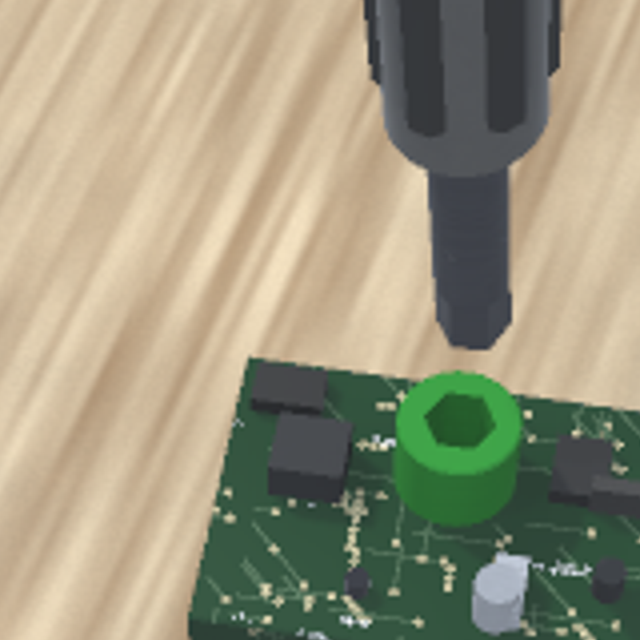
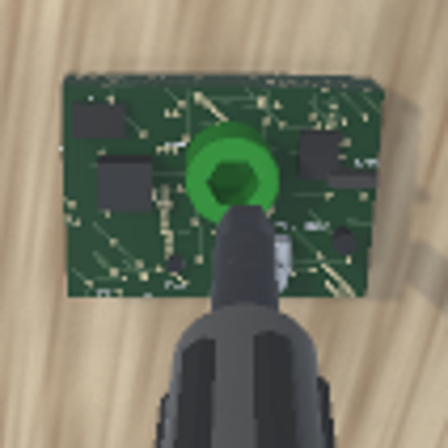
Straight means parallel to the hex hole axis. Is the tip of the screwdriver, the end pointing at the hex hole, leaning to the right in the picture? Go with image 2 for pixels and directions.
Yes
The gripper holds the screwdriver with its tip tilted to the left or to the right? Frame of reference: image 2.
The tip is tilted to the right.
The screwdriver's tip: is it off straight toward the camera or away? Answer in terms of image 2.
Toward, by 4°.
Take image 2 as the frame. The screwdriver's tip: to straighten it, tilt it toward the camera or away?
Away, by 4°.
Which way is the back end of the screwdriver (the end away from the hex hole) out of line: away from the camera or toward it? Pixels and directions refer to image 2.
Away from the camera
